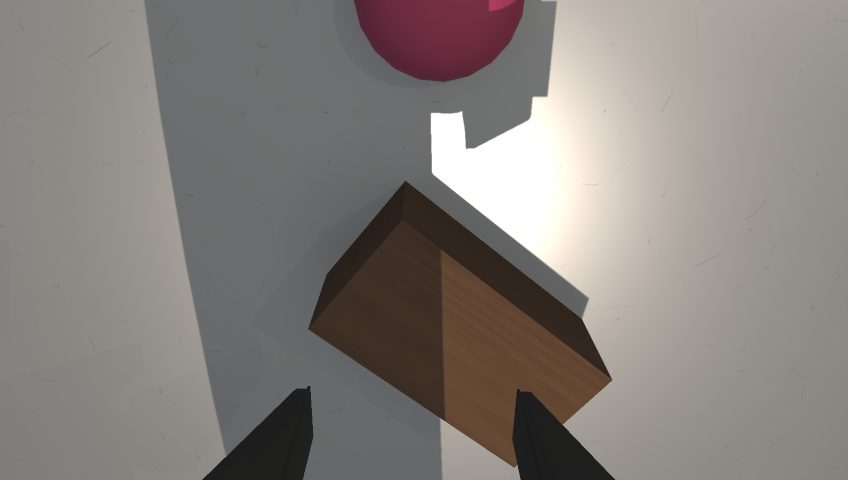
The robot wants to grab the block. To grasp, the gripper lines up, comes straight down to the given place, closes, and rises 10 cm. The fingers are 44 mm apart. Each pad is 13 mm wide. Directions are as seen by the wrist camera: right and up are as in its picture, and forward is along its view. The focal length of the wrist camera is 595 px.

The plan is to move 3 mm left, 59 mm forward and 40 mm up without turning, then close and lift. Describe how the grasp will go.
The fingers miss it, and close on air.

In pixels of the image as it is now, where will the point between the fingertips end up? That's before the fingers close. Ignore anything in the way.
[406, 233]

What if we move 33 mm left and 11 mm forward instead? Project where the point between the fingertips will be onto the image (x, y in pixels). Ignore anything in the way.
[275, 397]

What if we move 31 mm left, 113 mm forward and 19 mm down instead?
[342, 378]

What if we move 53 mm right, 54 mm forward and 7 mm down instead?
[589, 385]

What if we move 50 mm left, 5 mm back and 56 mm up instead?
[173, 151]
